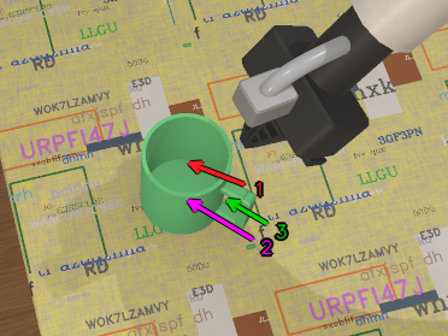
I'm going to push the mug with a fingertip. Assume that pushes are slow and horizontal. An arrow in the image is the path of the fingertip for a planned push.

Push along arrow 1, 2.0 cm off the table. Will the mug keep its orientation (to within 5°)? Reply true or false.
false

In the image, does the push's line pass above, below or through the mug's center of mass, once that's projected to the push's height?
Above it

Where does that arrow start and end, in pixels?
From [243, 184] to [190, 163]
